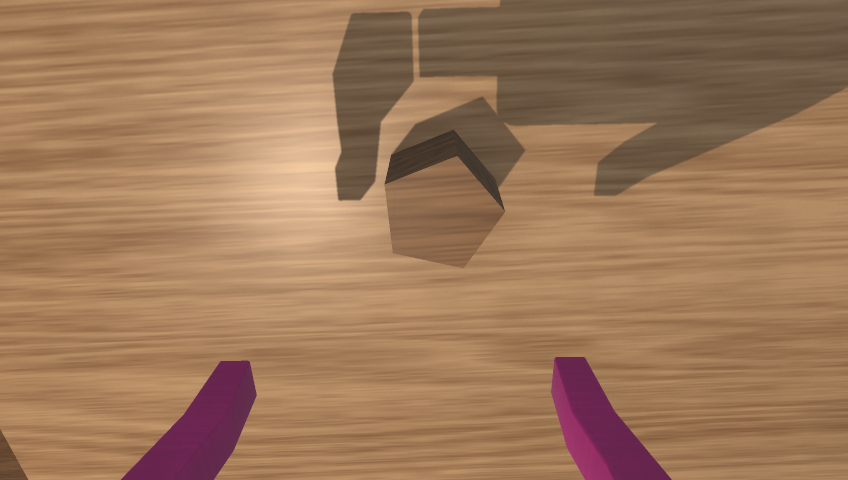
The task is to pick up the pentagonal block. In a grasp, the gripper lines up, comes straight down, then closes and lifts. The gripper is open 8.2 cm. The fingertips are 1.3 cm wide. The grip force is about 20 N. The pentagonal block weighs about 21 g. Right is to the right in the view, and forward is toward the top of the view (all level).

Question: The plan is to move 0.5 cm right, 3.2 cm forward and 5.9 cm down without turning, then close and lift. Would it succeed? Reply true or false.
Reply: true
